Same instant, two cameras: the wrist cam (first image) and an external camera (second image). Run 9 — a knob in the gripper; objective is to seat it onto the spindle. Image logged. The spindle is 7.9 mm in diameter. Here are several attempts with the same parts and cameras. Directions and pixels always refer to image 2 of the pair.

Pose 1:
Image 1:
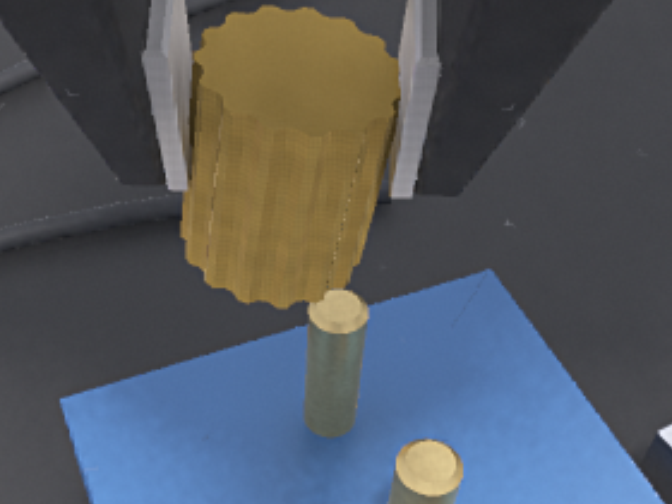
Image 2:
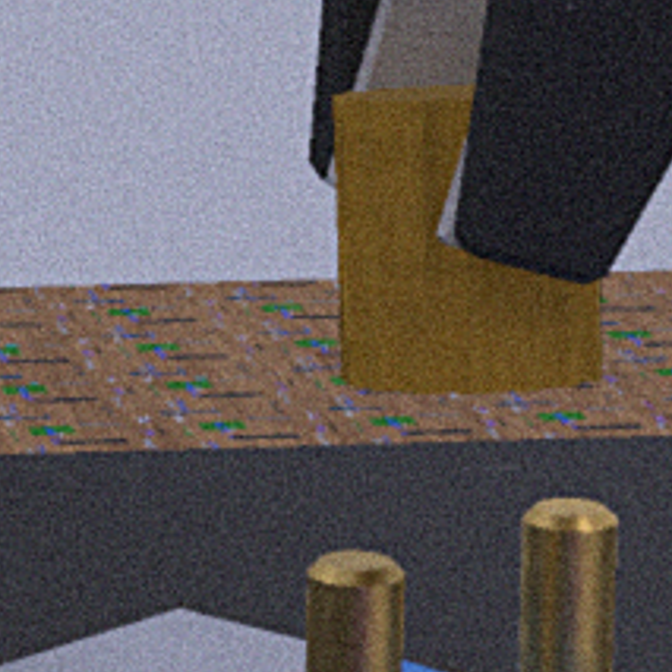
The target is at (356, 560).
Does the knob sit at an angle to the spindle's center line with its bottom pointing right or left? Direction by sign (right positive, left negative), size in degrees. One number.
+3
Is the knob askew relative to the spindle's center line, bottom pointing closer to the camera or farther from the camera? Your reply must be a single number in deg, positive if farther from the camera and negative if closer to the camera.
-6
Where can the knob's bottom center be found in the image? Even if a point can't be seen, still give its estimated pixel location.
(471, 378)
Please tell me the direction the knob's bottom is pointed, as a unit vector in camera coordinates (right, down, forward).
[0.04, 1.00, 0.09]

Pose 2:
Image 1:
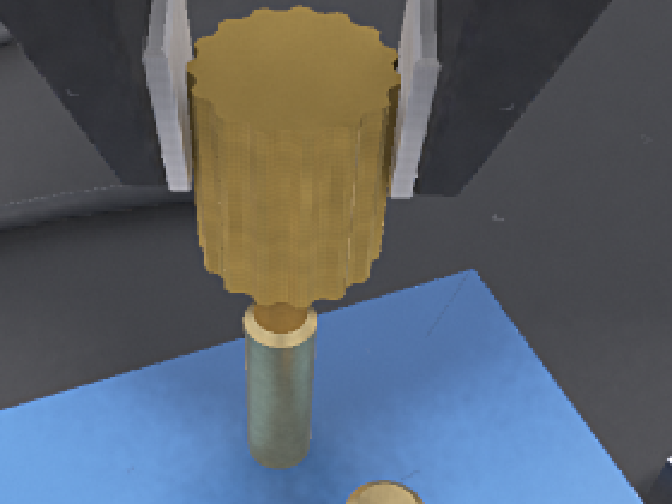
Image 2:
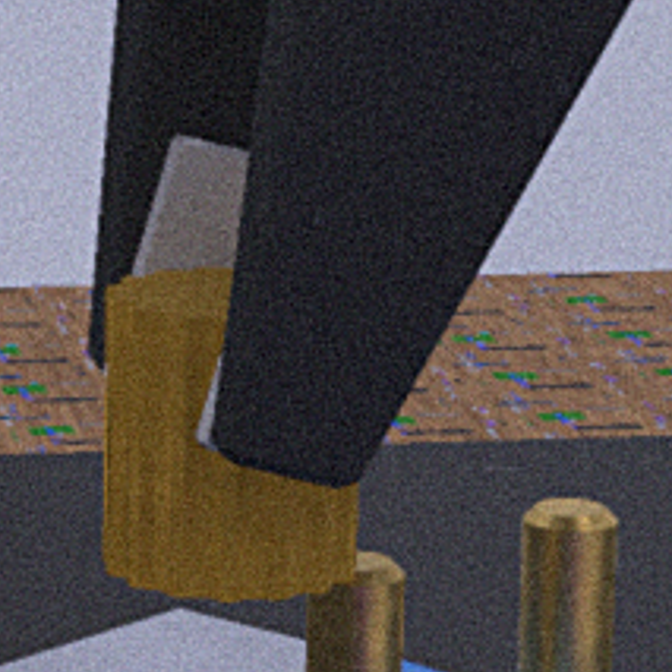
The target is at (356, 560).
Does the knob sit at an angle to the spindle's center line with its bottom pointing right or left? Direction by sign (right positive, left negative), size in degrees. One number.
0
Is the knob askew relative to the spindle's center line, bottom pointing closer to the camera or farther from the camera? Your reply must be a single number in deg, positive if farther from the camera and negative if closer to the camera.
0
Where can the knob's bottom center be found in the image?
(229, 566)
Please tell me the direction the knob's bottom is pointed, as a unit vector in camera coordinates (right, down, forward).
[0.01, 0.98, 0.21]

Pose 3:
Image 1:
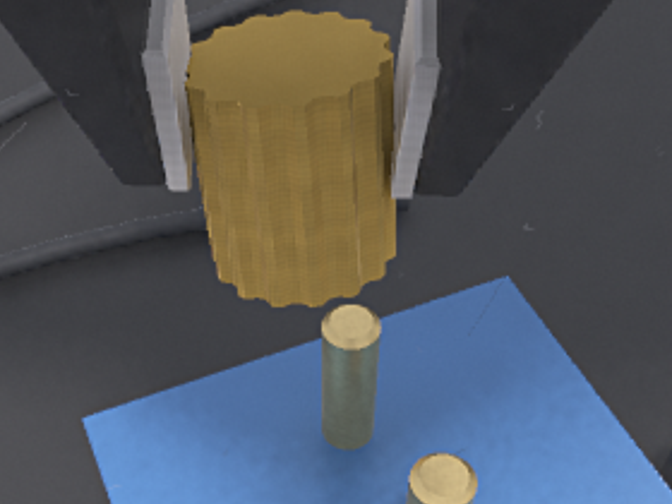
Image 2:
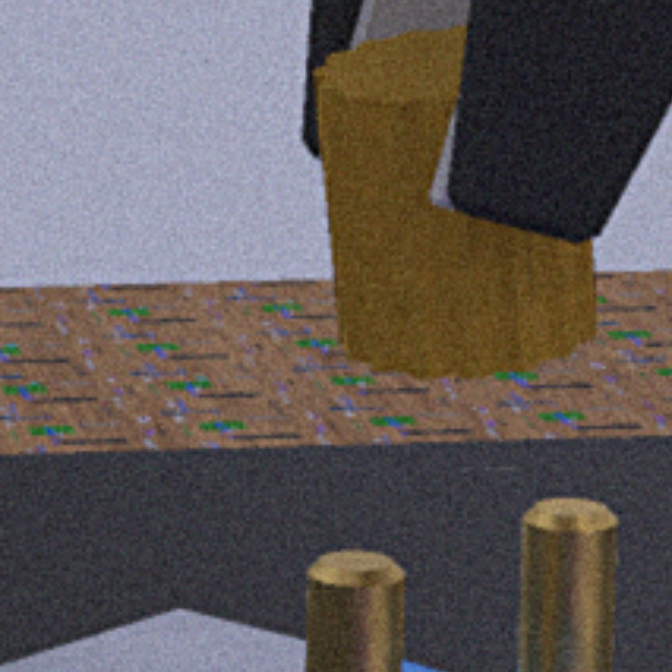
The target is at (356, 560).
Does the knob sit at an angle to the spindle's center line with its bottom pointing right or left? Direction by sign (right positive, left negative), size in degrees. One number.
+6
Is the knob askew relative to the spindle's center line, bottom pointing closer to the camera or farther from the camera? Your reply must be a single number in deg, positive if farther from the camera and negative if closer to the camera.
+7
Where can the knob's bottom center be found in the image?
(469, 334)
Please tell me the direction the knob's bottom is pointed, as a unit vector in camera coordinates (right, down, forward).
[0.14, 0.94, 0.30]

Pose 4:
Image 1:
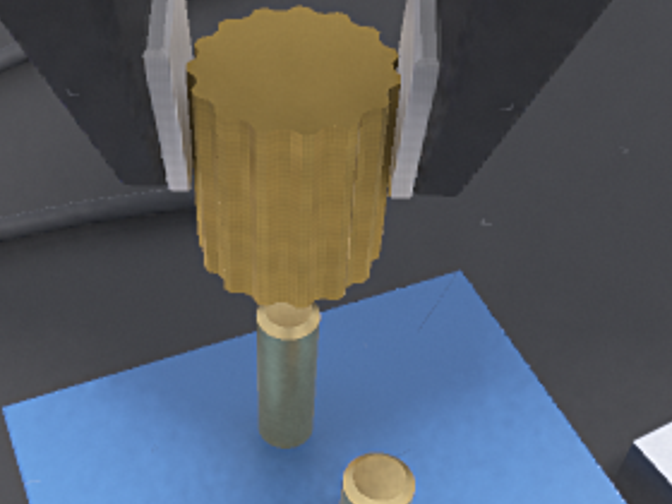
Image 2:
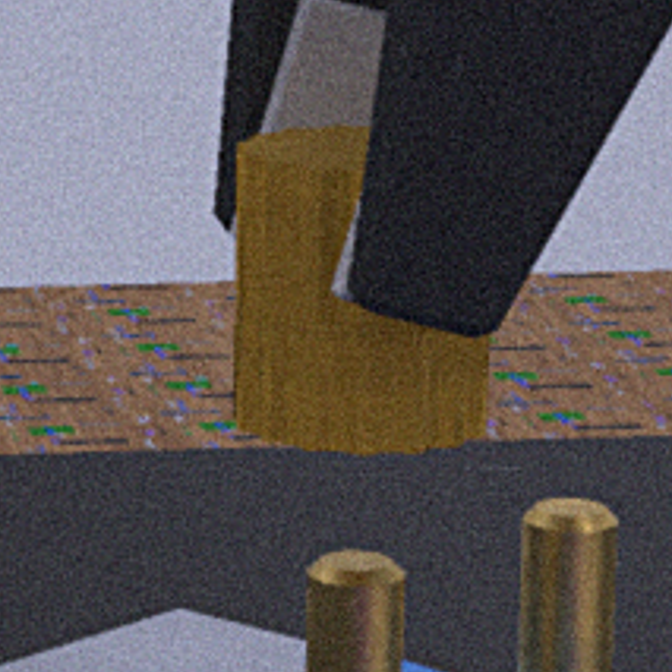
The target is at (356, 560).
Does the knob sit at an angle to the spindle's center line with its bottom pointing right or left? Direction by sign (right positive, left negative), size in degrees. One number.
0
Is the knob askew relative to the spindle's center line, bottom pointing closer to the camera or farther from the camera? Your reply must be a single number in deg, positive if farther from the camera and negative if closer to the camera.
0
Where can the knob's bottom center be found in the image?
(359, 423)
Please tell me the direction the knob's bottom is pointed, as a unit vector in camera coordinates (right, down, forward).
[0.01, 0.98, 0.21]

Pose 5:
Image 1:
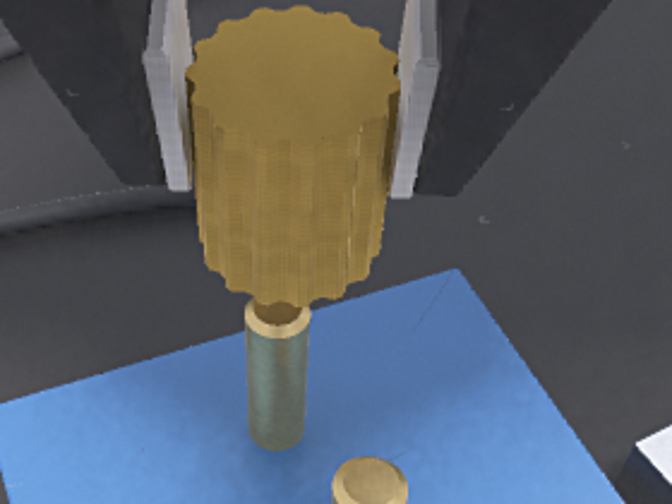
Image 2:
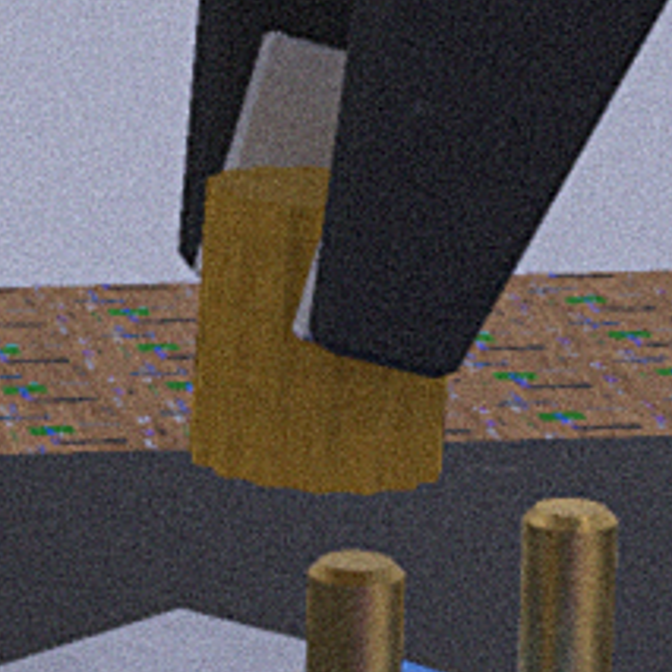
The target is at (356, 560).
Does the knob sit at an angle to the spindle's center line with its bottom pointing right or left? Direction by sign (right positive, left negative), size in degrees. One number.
-3
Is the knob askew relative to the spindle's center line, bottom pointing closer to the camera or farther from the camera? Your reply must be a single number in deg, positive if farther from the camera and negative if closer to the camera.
-1
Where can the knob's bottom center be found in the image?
(314, 462)
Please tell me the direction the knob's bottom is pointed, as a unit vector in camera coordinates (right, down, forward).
[-0.05, 0.98, 0.19]
